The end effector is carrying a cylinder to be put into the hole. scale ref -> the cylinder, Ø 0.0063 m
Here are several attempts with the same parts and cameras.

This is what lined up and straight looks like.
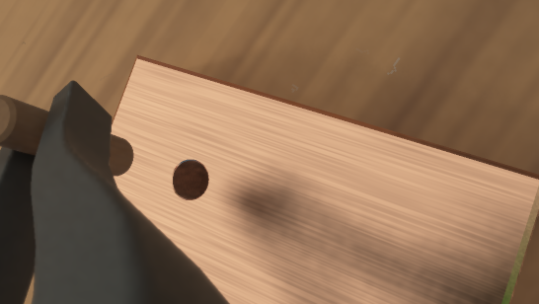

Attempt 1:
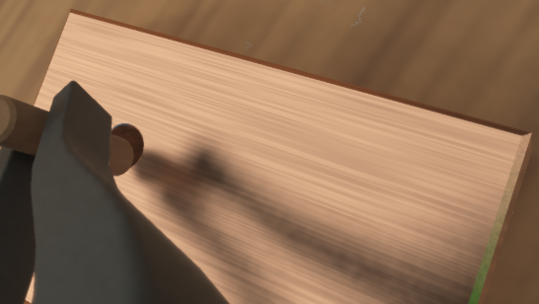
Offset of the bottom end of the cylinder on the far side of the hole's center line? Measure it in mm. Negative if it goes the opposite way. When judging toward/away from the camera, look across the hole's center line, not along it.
-2.7

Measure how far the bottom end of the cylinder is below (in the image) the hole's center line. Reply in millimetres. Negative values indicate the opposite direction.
2.0

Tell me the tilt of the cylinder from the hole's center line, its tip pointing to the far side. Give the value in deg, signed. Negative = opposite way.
0
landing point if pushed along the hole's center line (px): (132, 161)

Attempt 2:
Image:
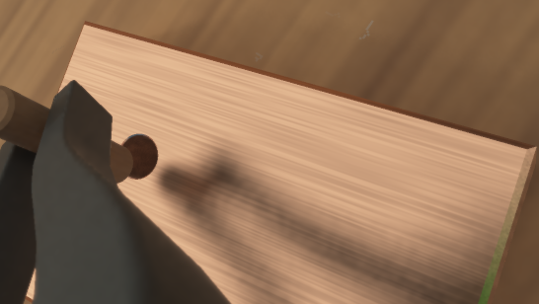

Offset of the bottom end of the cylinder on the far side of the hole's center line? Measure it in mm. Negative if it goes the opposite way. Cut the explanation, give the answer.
-2.4

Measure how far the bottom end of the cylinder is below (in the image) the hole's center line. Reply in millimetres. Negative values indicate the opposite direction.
2.4

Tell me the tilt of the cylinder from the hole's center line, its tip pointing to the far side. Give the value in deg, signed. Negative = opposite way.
-2
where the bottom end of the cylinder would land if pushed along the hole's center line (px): (145, 173)

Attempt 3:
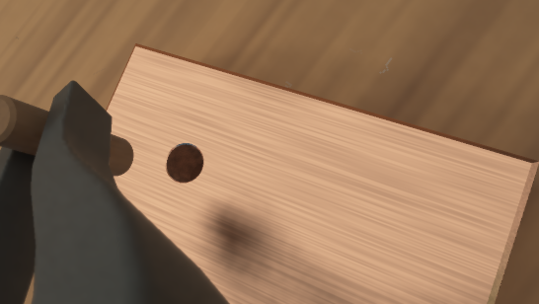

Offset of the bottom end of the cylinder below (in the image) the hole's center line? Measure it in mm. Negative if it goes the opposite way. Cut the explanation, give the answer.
5.8

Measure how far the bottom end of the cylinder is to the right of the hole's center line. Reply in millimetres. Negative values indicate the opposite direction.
-1.7

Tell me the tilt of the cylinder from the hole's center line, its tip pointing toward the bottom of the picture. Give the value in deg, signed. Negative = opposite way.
-5
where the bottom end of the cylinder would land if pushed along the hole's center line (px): (177, 192)

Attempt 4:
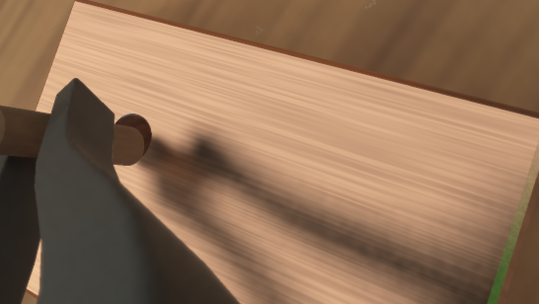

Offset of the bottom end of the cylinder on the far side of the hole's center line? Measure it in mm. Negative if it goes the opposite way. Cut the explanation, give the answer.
-2.2

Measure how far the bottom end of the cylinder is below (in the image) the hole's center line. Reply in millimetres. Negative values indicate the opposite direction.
1.5

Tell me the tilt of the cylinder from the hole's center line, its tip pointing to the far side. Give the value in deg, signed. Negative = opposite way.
-4
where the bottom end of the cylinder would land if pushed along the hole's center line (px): (139, 148)

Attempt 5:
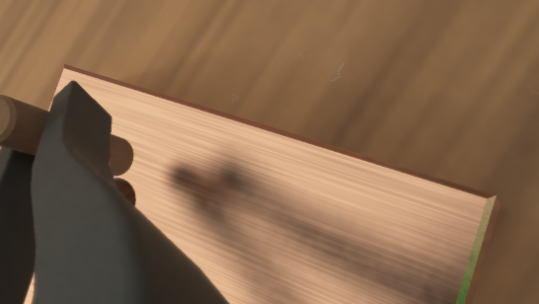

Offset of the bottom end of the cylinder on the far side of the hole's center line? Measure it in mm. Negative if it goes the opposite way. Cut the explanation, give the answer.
-5.5

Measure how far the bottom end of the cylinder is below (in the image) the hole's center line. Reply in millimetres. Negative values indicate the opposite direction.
-7.1

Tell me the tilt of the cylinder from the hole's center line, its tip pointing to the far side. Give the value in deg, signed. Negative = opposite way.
0
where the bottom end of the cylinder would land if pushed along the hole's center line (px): (151, 167)
